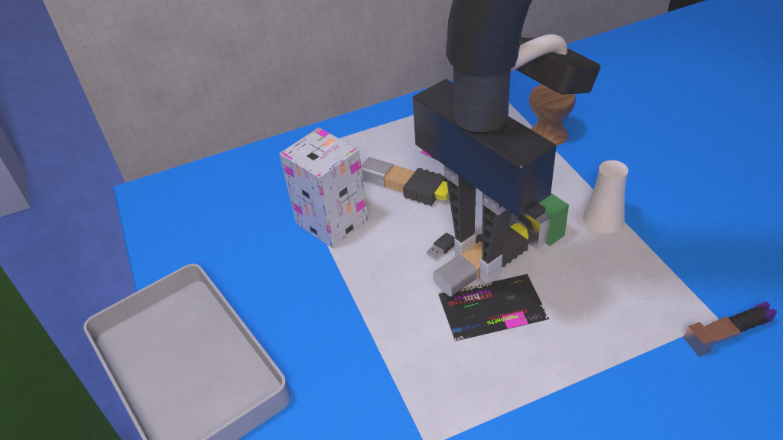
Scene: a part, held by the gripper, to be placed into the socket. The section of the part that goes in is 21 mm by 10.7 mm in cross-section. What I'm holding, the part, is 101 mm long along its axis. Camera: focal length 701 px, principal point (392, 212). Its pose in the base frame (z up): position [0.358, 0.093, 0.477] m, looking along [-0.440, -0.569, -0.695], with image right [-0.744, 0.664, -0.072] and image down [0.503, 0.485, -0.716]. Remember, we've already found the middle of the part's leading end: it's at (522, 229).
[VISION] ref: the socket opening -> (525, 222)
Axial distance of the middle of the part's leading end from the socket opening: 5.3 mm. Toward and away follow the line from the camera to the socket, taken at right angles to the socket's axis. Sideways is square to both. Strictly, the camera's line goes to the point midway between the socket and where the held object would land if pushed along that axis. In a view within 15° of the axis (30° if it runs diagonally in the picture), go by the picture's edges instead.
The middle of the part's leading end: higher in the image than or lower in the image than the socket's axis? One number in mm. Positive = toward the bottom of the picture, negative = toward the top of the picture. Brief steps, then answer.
Tip at (522, 229), socket at (525, 222)
Gap along the axis ≈ 5.3 mm
Pushed straight in, it lands at (526, 226)
Its miss has a component of 4.4 px toward the bottom of the picture
Scale that way ≈ 1.06 px/mm
Offset = 4.4 / 1.06 = 4.2 mm
Final answer: +4.2

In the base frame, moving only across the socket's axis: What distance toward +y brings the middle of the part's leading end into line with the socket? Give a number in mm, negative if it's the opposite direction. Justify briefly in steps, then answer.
Move toward the bottom of the picture ≈ -4.1 mm, along [0.05, 0.84, -0.54]
Move further from the camera ≈ -2.5 mm, along [-0.03, -0.54, -0.84]
y: -4.1 × 0.84 + -2.5 × -0.54 = -2.1 mm
Final answer: -2.1

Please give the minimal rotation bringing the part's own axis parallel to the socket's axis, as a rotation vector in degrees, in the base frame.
[0, 0, 0]

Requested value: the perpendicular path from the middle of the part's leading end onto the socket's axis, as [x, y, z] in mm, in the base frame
[-0.1, -2.1, 4.3]

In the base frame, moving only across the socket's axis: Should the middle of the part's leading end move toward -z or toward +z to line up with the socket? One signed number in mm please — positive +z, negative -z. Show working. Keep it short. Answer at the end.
Move toward the bottom of the picture ≈ -4.1 mm, along [0.05, 0.84, -0.54]
Move further from the camera ≈ -2.5 mm, along [-0.03, -0.54, -0.84]
z: -4.1 × -0.54 + -2.5 × -0.84 = 4.3 mm
Final answer: +4.3

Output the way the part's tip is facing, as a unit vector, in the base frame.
[-1.00, 0.06, 0.00]

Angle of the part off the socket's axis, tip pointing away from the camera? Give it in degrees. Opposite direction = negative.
0

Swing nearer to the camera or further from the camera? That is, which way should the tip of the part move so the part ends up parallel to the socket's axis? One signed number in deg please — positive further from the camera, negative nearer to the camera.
0
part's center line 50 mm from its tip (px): (484, 255)
